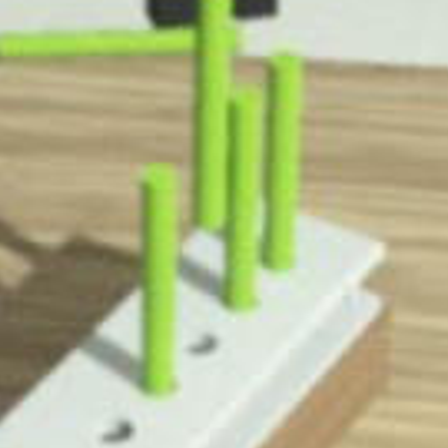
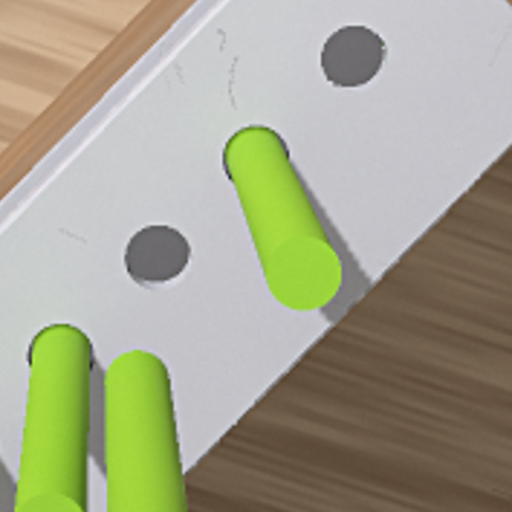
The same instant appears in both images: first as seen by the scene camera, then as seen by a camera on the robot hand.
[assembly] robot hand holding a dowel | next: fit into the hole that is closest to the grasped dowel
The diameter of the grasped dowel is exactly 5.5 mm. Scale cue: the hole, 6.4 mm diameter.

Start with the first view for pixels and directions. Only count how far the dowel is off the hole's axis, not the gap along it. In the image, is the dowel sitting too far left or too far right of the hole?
Right

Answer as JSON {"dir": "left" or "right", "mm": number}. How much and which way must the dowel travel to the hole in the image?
{"dir": "left", "mm": 1.1}

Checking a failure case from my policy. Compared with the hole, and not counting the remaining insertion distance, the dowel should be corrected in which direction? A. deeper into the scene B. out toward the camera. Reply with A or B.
B

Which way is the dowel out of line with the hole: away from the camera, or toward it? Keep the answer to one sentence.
It is out of line away from the camera.

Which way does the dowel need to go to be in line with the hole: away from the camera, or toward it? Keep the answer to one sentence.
It needs to go toward the camera.

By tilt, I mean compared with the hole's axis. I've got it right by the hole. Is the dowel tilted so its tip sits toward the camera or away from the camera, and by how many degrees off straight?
Tip away from the camera, 2°
